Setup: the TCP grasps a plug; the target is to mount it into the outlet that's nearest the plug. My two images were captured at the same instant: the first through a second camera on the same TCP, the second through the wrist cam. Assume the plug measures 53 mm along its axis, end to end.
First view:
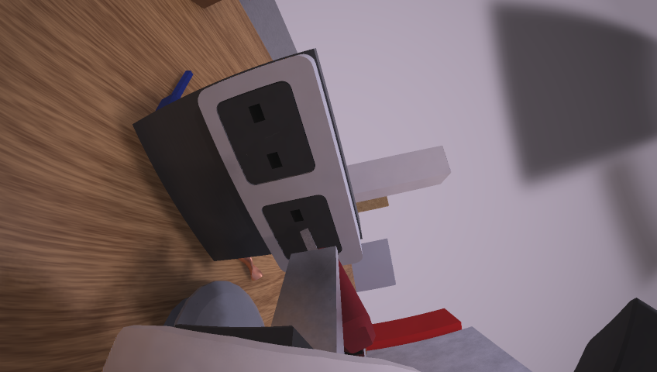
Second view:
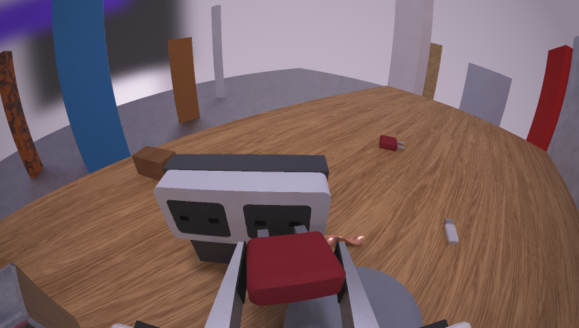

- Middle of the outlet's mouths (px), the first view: (303, 231)
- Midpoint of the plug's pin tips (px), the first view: (312, 246)
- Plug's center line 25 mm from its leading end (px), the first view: (330, 286)
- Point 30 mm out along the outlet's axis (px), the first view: (298, 278)
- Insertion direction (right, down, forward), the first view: [0.00, -0.53, 0.85]
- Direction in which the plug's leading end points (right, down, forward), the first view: [-0.36, -0.56, 0.75]
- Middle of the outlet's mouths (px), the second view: (277, 224)
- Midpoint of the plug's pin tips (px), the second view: (281, 230)
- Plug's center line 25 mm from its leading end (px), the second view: (288, 254)
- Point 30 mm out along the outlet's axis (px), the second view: (275, 263)
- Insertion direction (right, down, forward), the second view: [0.00, -0.53, 0.85]
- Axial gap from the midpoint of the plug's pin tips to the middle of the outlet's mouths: 9 mm
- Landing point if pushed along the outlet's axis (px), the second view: (281, 219)
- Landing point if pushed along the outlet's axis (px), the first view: (312, 234)
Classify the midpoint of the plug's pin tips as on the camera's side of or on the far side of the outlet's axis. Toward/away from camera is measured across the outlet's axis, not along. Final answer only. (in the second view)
Camera's side
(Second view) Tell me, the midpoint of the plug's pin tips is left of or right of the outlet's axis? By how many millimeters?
3 mm right
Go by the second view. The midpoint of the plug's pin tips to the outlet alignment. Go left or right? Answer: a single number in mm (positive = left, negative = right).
3
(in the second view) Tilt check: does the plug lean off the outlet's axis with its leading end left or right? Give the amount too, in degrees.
9° left
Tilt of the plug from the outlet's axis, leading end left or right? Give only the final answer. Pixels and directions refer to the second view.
Left
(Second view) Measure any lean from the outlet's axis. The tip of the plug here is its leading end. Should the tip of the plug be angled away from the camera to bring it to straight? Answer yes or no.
no
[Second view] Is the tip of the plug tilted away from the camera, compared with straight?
Yes
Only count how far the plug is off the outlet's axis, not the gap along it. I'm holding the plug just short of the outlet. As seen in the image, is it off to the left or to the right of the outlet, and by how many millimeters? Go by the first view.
To the right, 5 mm
